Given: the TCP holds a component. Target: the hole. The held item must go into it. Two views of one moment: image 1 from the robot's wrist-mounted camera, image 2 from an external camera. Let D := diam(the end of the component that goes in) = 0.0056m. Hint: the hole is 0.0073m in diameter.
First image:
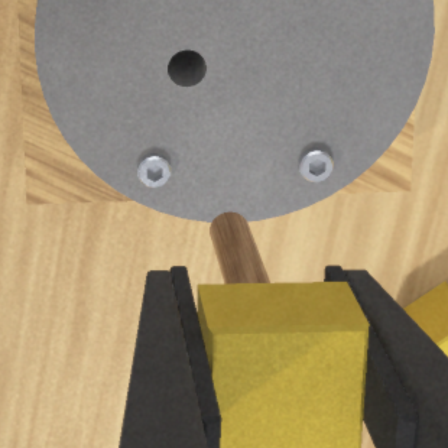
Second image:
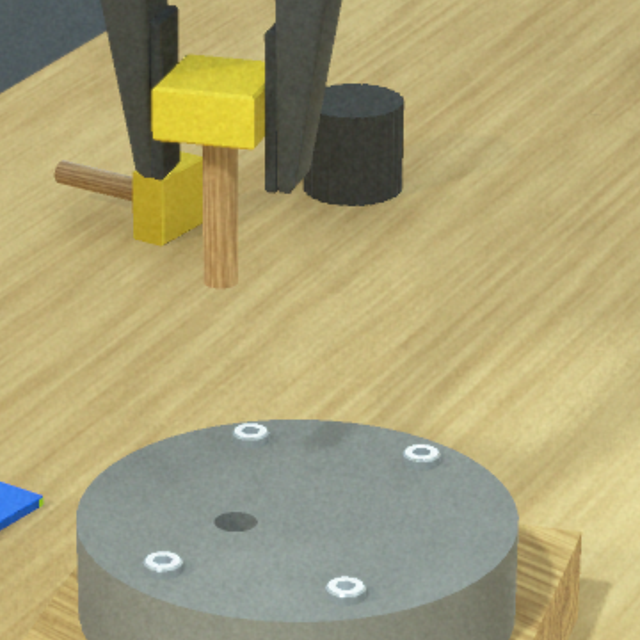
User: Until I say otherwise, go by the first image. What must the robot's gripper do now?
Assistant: Shift the component 2.3 mm to the right and 6.8 mm toward the viewer. Then guide it straight in.
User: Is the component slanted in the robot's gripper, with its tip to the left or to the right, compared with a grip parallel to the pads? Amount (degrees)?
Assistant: 0.0°
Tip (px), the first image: (229, 230)
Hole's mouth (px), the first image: (187, 68)
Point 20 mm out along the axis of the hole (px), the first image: (202, 108)
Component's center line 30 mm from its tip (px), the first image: (276, 368)
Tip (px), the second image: (221, 281)
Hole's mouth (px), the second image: (235, 521)
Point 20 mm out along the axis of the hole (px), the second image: (235, 415)
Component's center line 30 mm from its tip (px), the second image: (219, 105)
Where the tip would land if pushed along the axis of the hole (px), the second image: (223, 541)
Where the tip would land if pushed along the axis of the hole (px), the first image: (186, 104)
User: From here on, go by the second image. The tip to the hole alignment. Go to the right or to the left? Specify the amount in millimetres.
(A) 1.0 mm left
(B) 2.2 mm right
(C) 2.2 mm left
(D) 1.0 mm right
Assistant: B
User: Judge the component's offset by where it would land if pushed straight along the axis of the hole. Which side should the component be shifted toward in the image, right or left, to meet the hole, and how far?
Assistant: Right, 2.2 mm
